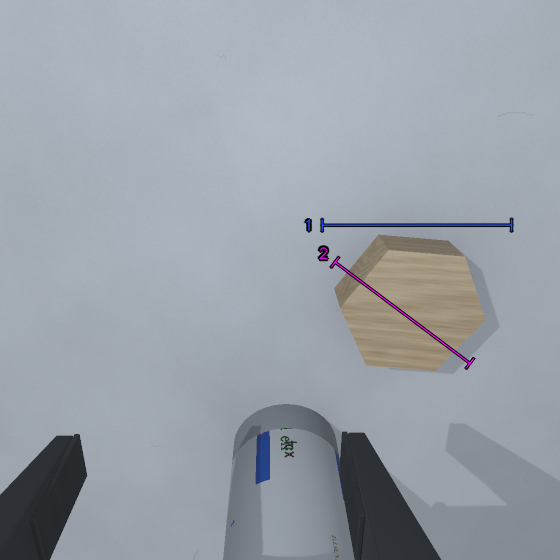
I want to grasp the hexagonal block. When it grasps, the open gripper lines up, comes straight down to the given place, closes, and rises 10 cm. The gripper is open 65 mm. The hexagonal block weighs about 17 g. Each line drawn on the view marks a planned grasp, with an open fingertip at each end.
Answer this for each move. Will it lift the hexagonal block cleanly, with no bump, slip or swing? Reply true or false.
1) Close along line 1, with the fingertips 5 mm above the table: false
